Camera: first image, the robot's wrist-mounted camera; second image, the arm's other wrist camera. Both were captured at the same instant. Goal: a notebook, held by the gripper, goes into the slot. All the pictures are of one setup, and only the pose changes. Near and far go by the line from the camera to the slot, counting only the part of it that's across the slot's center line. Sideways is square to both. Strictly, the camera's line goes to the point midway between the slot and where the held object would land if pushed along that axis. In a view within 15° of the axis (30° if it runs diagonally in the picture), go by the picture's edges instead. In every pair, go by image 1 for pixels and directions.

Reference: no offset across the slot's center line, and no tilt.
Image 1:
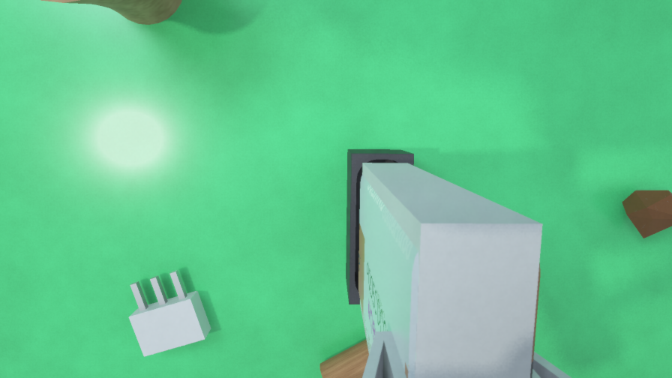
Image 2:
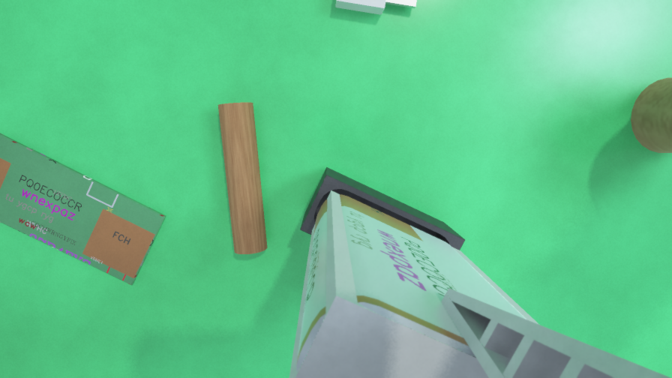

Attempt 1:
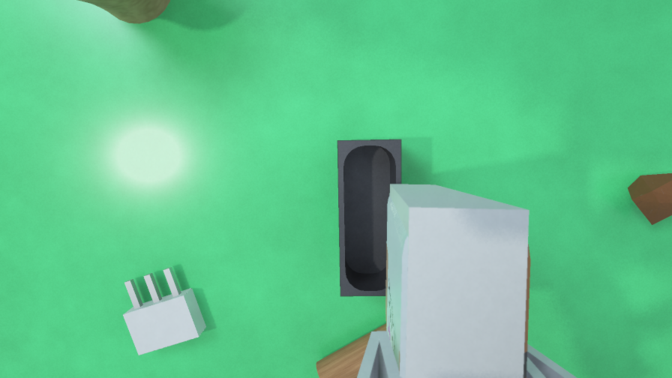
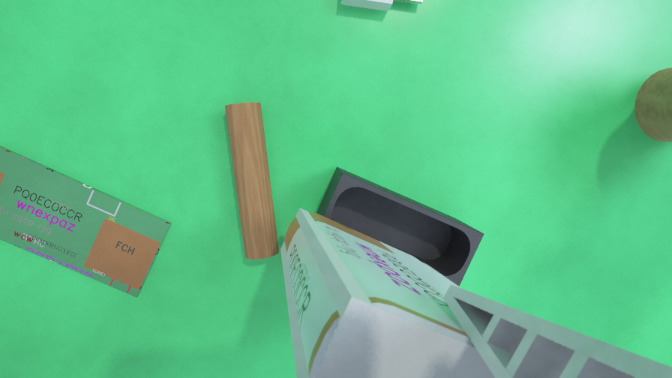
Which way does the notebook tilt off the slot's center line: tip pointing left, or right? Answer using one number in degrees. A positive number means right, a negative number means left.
4
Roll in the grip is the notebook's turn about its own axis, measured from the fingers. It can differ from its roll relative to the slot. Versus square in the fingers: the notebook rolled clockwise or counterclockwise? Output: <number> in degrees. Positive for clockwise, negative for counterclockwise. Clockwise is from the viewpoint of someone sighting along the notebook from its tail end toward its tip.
0
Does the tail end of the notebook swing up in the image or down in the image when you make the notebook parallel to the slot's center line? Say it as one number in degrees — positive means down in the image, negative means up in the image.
4
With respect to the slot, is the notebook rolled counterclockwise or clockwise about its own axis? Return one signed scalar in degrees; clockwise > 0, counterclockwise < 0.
2
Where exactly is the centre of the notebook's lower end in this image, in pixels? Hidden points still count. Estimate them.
[410, 257]

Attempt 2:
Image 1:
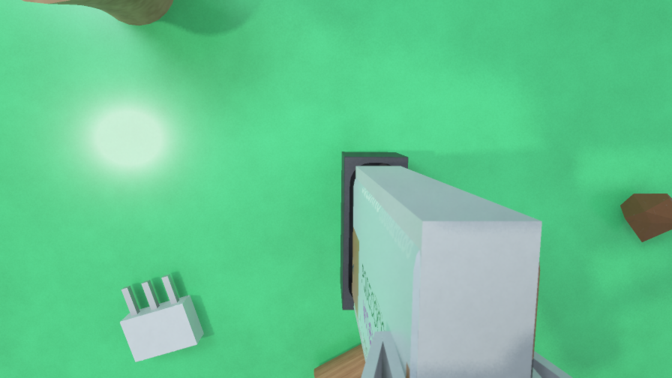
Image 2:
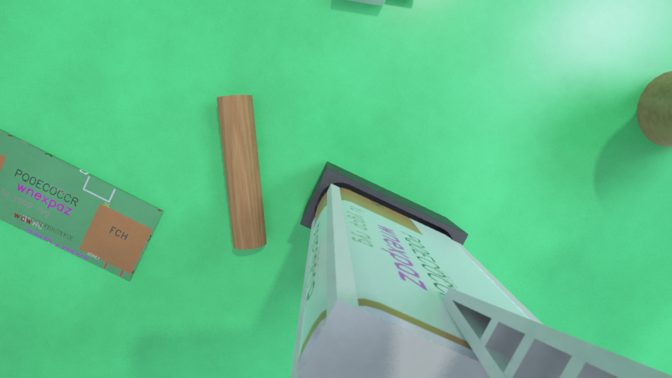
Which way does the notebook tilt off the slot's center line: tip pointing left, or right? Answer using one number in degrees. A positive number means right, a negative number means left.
-2
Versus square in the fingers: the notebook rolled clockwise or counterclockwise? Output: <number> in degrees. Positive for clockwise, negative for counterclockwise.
0
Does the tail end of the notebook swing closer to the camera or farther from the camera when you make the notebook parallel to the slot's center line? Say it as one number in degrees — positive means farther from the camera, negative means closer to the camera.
0
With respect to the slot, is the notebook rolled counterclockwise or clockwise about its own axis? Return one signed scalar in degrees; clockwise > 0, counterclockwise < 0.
0
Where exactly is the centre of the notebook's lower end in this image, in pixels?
[376, 239]
